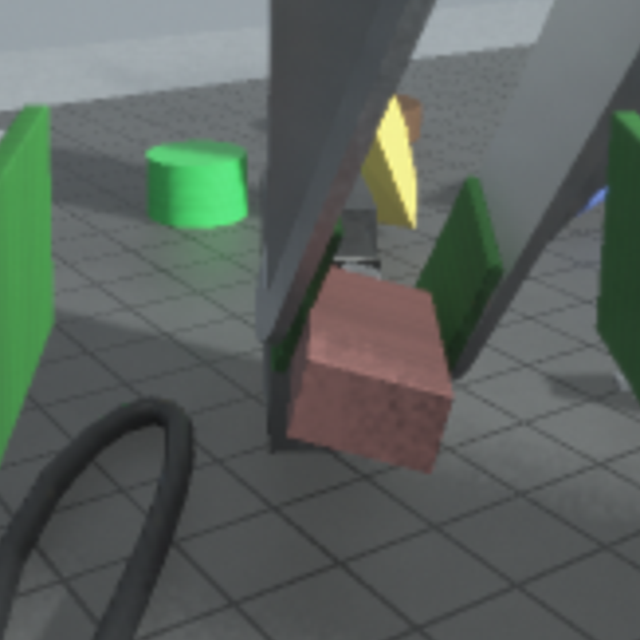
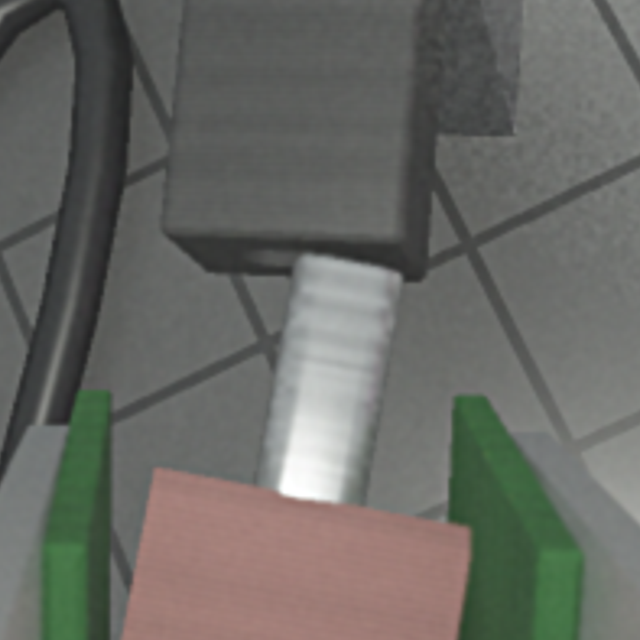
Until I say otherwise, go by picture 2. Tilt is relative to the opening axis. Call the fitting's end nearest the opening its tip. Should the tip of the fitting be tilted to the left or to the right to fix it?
The tip should be tilted to the left.

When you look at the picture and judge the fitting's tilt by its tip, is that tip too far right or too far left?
The tip is too far right.

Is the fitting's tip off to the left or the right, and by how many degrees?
The right, 5°

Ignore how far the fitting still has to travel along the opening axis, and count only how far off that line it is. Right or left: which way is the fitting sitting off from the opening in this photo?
right

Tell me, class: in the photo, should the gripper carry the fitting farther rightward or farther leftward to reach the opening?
It should carry it farther leftward.

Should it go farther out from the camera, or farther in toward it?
Farther out from the camera, 5 mm.
